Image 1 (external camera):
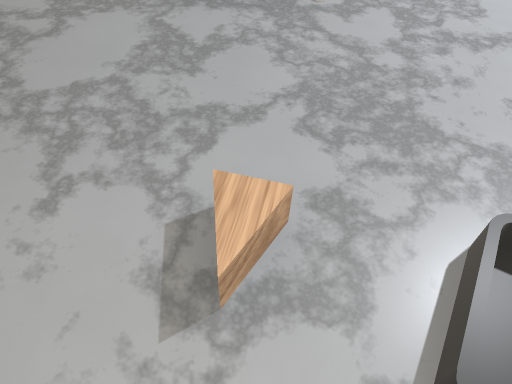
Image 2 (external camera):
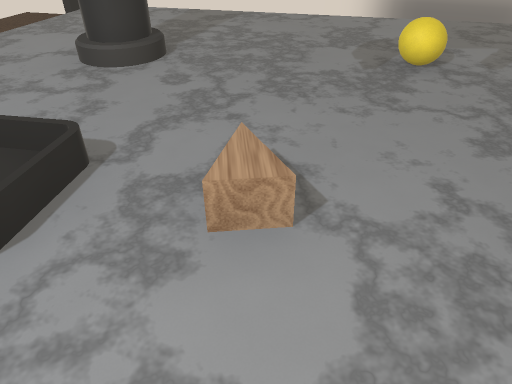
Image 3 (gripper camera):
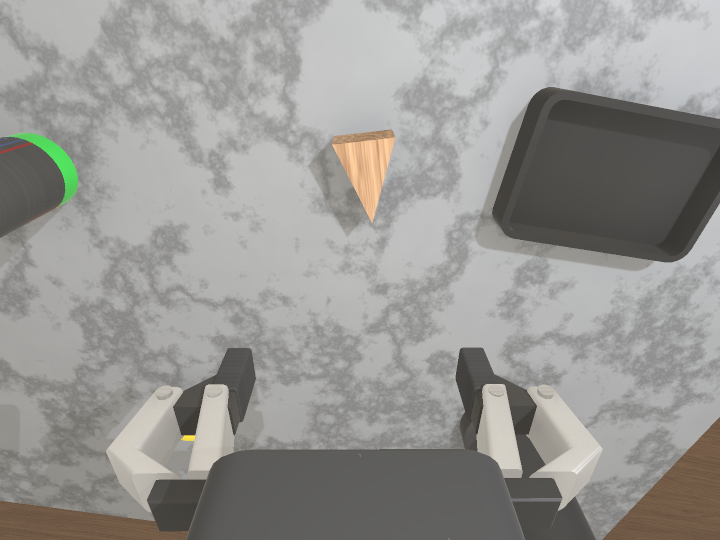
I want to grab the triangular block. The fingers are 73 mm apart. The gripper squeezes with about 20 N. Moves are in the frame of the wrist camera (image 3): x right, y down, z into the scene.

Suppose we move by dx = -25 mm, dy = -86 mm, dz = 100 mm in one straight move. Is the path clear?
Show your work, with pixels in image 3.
Path of the gripper's tip: (355, 363) to (316, 183)
Height above the table: 176 mm to 47 mm
Nothing is in the way.
Answer: Yes.

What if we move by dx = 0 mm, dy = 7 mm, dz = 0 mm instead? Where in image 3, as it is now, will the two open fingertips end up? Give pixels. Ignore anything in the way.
(254, 382) and (457, 381)

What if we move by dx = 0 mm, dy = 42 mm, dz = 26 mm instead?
(270, 448) and (442, 448)

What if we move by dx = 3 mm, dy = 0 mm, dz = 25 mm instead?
(275, 350) and (448, 349)
